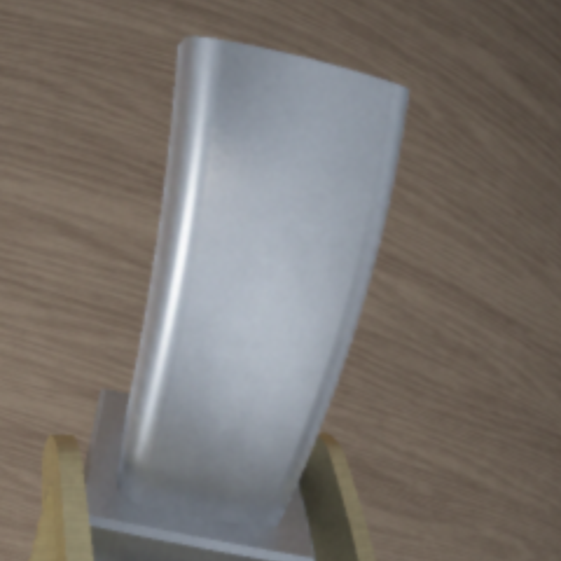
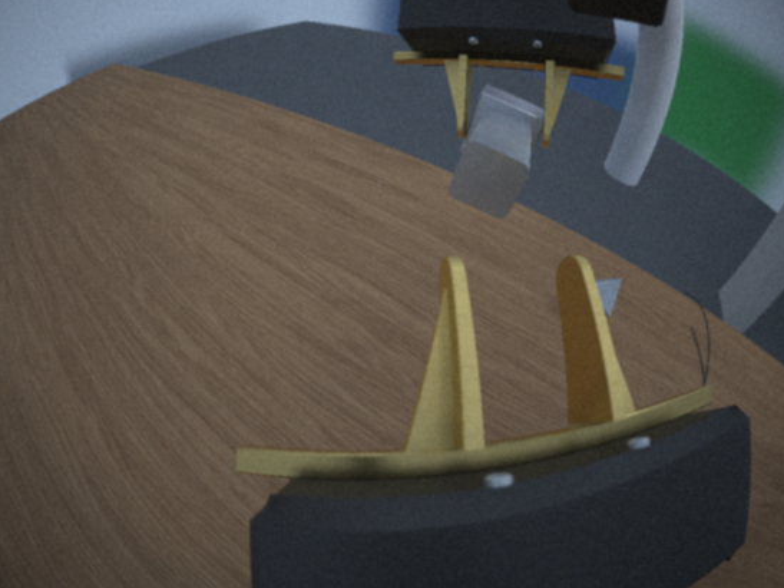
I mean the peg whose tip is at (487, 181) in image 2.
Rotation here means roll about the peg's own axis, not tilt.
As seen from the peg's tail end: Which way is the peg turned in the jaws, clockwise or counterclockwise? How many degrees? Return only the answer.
Counterclockwise, 19°

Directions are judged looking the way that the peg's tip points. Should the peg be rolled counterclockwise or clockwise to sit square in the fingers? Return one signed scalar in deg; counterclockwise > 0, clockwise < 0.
-19

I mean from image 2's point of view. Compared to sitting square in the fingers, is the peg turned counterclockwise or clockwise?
Clockwise

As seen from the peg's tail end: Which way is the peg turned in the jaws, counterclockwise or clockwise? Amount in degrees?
Counterclockwise, 19°
